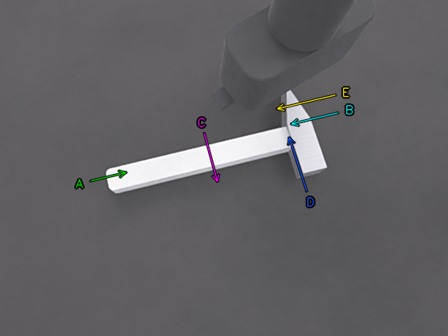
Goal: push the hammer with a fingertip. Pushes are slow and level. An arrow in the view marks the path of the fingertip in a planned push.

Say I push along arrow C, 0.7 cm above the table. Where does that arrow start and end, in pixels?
From (204, 133) to (217, 181)

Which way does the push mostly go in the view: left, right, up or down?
down

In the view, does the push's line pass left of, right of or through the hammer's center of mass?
Left of it

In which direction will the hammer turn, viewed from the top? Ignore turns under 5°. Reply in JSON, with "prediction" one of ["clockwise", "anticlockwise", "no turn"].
{"prediction": "anticlockwise"}
